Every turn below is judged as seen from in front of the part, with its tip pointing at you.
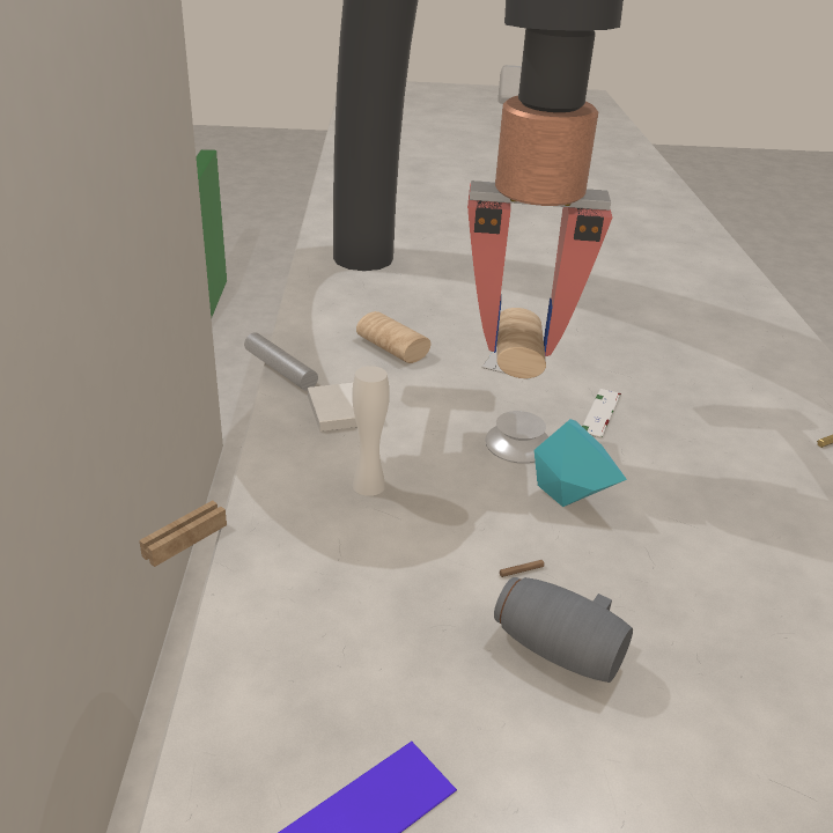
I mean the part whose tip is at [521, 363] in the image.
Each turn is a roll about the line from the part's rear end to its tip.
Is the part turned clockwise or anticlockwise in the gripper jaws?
clockwise
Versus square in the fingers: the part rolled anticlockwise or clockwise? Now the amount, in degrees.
9° clockwise
